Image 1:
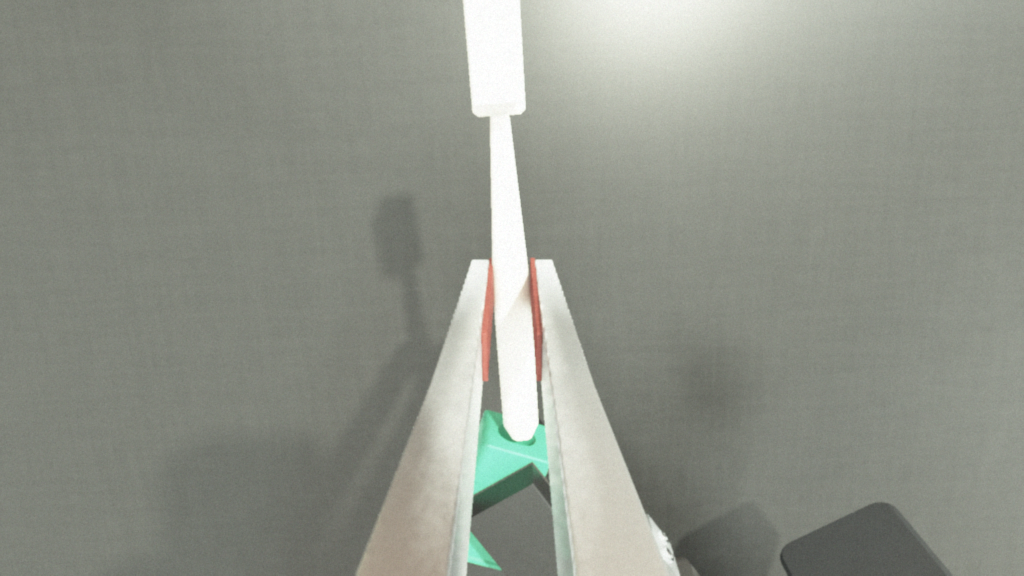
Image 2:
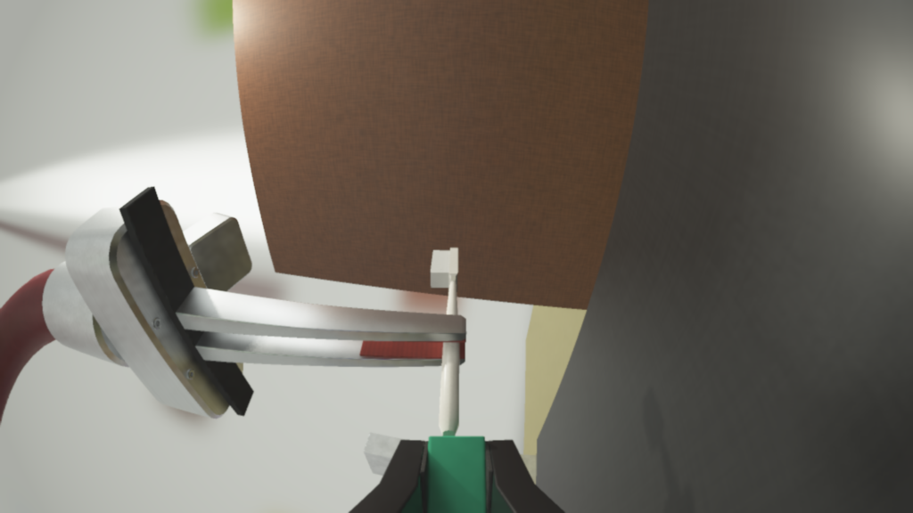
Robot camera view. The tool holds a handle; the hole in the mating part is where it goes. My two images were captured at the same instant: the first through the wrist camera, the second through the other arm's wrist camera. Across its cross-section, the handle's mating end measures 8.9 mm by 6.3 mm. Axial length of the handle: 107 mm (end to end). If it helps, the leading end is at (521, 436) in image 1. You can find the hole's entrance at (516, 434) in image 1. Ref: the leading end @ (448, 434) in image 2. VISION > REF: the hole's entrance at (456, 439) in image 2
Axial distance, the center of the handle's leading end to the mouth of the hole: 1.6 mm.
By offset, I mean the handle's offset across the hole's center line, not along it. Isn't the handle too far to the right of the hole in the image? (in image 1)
Yes

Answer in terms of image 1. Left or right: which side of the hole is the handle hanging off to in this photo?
right

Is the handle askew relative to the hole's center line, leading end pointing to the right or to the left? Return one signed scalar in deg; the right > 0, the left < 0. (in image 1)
21

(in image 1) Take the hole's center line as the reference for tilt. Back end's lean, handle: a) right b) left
b

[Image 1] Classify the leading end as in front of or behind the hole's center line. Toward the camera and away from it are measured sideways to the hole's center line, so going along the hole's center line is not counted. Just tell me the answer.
in front
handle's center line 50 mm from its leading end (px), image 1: (509, 252)
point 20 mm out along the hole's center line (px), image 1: (541, 371)
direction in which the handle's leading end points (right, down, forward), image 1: [0.06, 0.94, 0.35]
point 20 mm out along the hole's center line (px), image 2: (456, 380)
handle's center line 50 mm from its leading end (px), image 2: (451, 327)
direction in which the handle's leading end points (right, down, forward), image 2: [-0.01, 0.51, -0.86]
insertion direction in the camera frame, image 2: [0.00, 0.80, -0.60]
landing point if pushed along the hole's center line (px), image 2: (448, 439)
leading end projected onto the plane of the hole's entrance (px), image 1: (519, 441)

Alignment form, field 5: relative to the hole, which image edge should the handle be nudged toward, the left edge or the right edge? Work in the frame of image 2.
Right edge

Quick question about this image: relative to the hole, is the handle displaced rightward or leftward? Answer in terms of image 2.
It's displaced leftward.

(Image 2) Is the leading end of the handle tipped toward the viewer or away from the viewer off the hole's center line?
toward

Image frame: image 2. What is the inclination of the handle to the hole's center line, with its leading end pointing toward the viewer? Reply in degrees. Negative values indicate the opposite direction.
22

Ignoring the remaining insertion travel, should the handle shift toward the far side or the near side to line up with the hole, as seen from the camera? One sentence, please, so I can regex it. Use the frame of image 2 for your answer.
It should shift toward the far side.

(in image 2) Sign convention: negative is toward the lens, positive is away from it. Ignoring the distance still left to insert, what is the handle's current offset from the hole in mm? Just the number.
-0.8
